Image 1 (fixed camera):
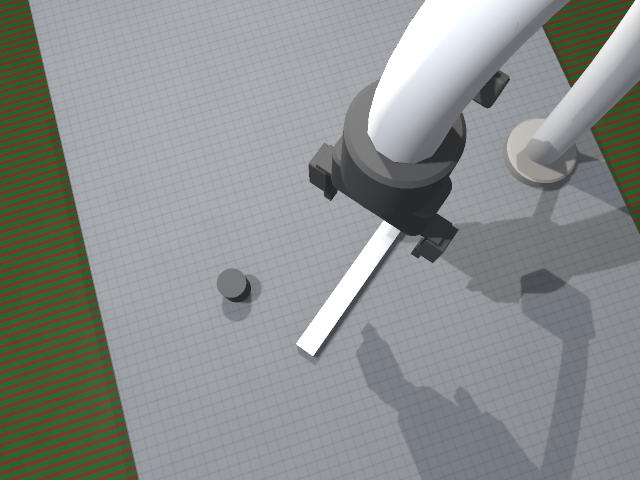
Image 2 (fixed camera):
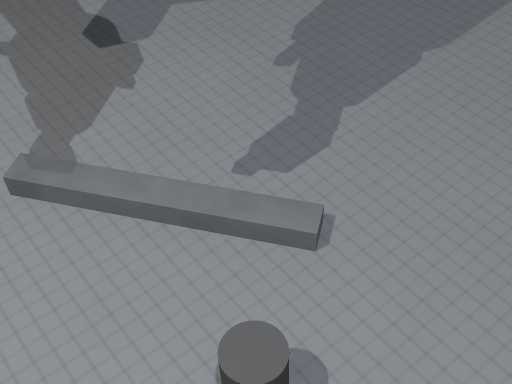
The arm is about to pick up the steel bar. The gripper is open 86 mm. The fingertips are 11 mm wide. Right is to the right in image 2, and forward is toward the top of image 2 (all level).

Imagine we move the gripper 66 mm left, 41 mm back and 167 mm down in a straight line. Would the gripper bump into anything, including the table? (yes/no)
no
